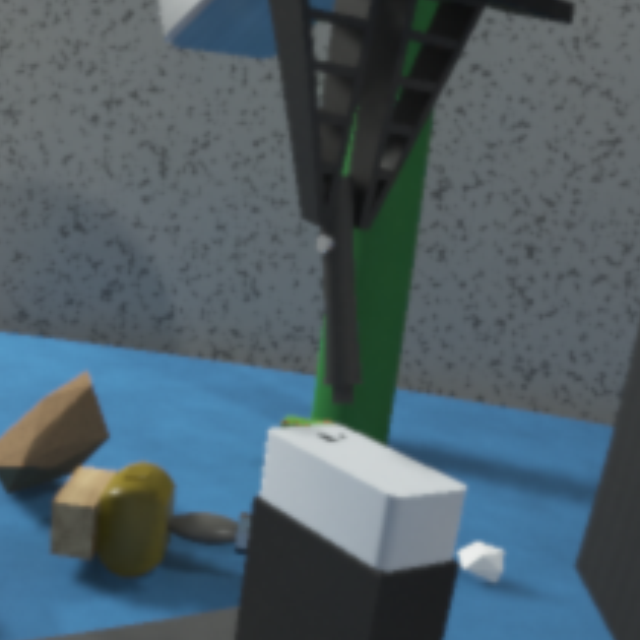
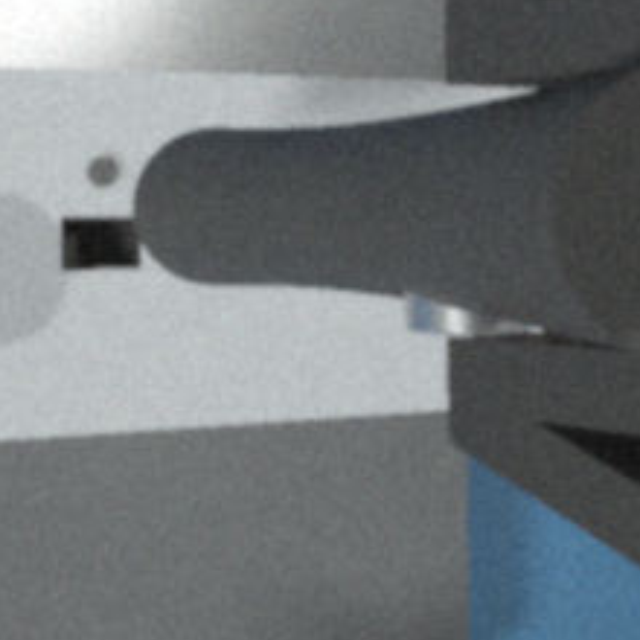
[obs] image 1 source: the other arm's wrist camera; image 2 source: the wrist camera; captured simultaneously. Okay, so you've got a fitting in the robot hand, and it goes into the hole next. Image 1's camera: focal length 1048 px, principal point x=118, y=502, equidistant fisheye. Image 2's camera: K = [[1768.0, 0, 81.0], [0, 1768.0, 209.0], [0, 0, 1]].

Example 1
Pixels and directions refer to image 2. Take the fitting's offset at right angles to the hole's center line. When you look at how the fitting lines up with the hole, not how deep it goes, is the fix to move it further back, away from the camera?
No

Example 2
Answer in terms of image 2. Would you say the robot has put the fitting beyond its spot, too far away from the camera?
Yes

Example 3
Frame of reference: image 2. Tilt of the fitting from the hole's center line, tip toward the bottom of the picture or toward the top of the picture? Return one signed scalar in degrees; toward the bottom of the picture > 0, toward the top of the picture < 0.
-1

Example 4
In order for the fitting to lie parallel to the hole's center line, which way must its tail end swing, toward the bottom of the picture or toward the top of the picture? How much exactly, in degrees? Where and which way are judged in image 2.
up, 1 degree

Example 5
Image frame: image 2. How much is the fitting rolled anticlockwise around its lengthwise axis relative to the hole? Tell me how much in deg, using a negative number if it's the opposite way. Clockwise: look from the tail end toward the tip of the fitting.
0

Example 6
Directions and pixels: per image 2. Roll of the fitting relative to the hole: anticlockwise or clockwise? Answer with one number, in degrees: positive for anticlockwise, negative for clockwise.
0

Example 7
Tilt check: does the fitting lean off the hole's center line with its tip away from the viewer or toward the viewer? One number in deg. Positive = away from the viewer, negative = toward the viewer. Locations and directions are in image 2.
14

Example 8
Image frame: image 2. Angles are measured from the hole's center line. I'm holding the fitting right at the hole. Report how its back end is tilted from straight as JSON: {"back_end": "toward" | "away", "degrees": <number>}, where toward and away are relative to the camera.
{"back_end": "toward", "degrees": 14}
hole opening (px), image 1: x=327, y=438
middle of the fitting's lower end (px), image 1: x=343, y=403
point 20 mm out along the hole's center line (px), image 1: x=338, y=358
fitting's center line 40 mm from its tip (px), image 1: x=337, y=238
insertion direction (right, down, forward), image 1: [-0.07, 0.94, 0.35]
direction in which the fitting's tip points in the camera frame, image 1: [0.04, 0.99, 0.13]
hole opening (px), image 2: x=101, y=242
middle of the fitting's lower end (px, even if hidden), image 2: x=193, y=206
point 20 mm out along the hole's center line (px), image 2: x=271, y=247
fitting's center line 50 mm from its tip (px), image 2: x=619, y=209
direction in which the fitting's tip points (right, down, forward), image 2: [-0.21, 0.00, 0.98]
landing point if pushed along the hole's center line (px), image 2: x=123, y=207
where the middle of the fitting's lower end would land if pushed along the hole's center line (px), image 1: x=338, y=439
